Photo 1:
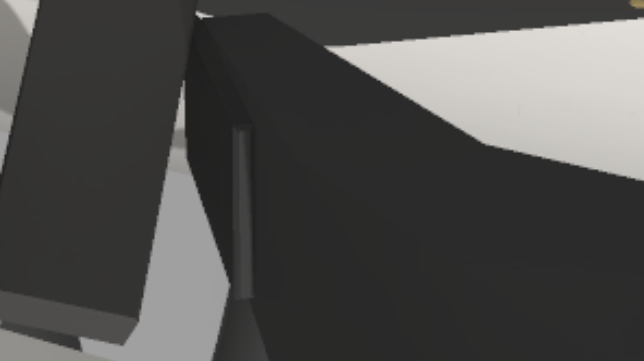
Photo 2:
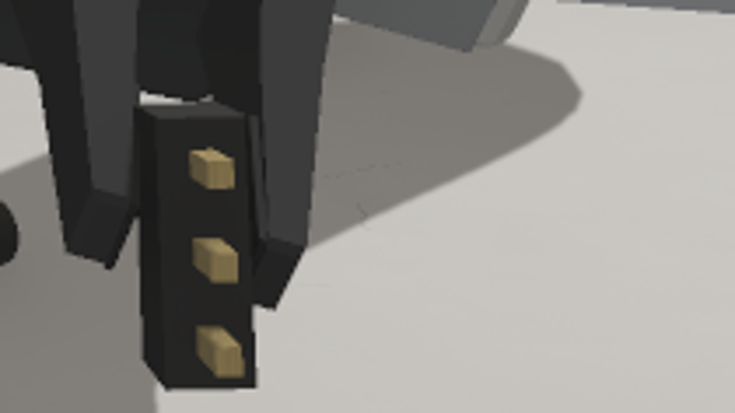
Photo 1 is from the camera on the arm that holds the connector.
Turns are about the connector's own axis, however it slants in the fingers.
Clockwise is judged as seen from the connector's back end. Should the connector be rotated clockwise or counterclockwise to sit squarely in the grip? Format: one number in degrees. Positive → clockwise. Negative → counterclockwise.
-16.0
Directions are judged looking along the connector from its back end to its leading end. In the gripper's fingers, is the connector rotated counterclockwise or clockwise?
clockwise
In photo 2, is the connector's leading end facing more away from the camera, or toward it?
toward
